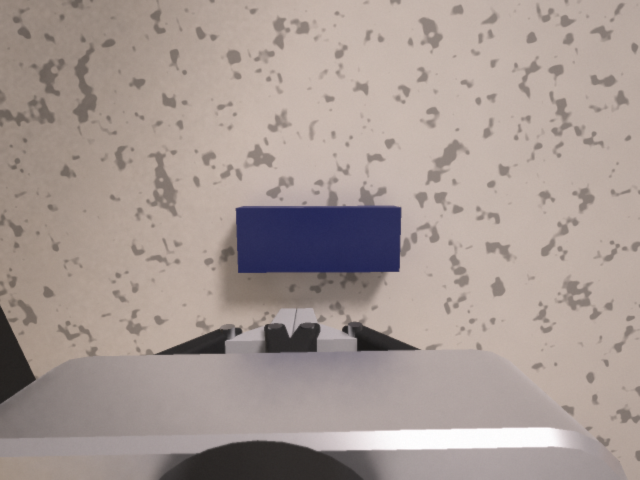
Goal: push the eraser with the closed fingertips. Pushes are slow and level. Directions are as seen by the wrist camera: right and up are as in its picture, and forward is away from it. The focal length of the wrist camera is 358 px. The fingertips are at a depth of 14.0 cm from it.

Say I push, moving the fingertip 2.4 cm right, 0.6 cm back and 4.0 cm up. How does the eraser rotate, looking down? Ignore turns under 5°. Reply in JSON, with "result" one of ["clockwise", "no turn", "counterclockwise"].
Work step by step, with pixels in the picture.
The push goes from (297, 329) to (359, 227).
In the picture, it goes mostly up.
The center of mass is at (318, 238).
The push's line passes right of the center of mass.
Pushing up, right of the center of mass, turns it counterclockwise.
Answer: {"result": "counterclockwise"}

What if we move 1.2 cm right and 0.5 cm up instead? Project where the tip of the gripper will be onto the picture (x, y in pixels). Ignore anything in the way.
(326, 316)

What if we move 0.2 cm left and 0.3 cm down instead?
(291, 336)
